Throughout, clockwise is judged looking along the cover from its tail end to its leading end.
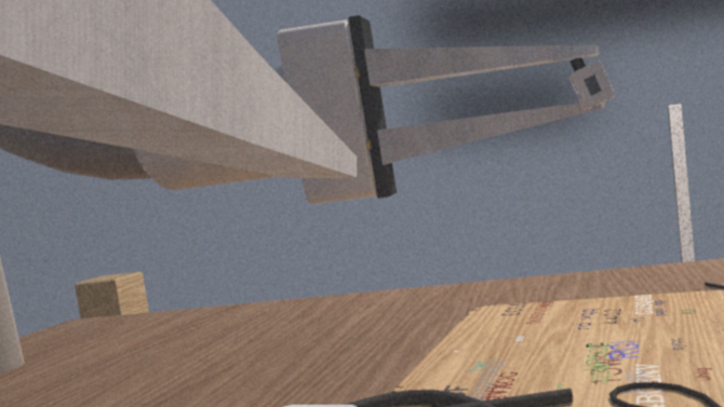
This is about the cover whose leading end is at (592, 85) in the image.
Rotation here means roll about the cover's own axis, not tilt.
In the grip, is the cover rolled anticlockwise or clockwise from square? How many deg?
clockwise, 18°
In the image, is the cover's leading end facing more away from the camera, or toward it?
toward
